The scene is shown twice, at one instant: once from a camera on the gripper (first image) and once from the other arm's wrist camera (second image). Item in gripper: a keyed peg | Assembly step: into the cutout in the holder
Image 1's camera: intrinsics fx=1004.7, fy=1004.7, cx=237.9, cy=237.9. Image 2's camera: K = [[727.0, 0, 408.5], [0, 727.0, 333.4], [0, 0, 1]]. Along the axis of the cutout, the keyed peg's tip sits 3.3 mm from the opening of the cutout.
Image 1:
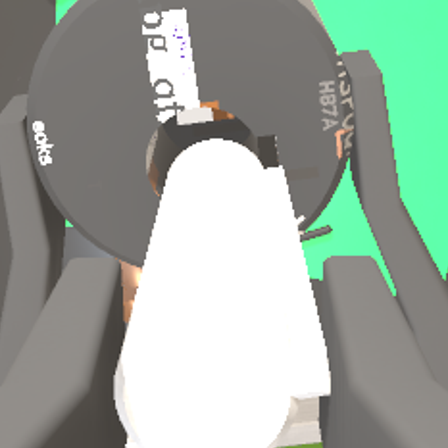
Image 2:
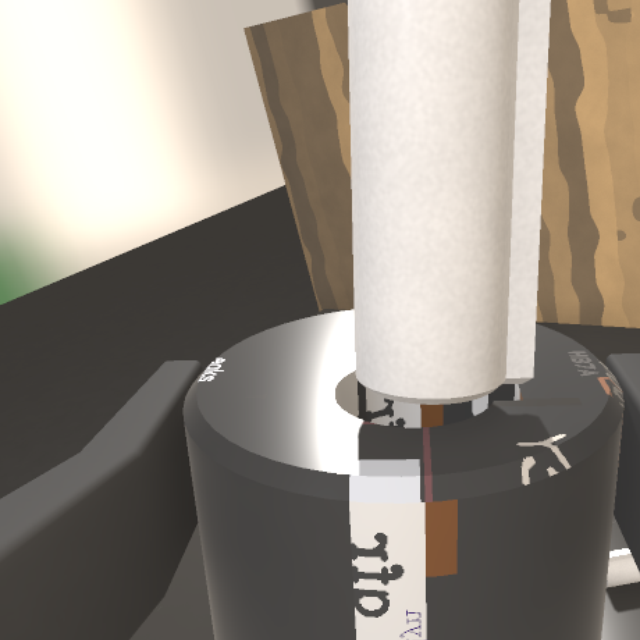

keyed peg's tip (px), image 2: [430, 381]
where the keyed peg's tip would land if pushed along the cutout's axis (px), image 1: [217, 183]
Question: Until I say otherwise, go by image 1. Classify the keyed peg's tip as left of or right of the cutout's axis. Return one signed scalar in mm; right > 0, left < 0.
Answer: 2.9
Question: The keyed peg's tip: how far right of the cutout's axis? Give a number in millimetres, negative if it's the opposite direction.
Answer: 2.9
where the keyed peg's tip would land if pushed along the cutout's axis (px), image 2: [430, 403]
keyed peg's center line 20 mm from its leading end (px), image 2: [431, 232]
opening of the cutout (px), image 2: [415, 389]
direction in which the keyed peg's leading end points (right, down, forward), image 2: [0.00, 0.97, 0.26]
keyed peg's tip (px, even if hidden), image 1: [217, 188]
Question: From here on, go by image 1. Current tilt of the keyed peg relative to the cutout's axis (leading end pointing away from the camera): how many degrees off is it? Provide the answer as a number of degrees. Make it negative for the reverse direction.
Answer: 6
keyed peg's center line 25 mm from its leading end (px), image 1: [215, 222]
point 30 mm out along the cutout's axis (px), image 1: [199, 216]
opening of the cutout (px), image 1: [203, 163]
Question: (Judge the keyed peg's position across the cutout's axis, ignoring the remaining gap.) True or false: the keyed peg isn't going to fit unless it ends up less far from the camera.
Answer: True
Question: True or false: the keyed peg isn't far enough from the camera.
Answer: False
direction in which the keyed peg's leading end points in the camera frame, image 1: [-0.01, -0.28, 0.96]
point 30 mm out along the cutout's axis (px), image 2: [412, 176]
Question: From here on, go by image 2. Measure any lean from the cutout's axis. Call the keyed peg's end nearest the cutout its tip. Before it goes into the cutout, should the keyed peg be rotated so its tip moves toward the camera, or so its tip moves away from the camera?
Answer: It should be rotated so its tip moves away from the camera.
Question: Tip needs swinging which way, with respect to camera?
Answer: Away from the camera.
